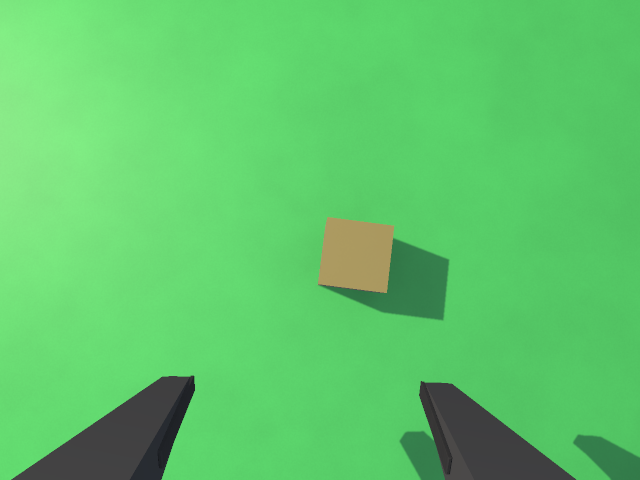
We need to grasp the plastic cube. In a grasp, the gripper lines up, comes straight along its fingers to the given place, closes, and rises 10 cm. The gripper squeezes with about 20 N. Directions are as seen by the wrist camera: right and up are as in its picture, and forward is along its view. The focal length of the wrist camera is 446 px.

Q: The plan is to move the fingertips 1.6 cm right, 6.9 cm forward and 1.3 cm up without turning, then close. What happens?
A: The fingers miss it, and close on air.

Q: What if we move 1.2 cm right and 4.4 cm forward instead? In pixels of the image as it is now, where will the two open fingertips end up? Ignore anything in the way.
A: (256, 347) and (425, 351)

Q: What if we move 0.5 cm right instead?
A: (210, 382) and (435, 388)
